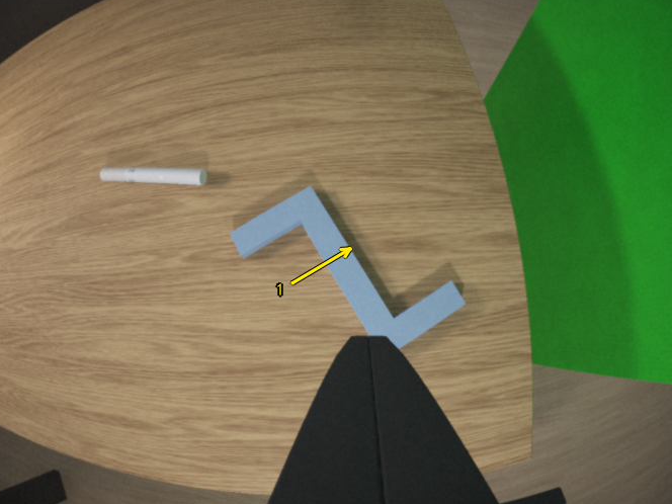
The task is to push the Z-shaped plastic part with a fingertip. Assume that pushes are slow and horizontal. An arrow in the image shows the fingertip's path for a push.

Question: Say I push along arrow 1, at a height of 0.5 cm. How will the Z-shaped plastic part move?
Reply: It slides, and turns clockwise by about 10° (seen from above).
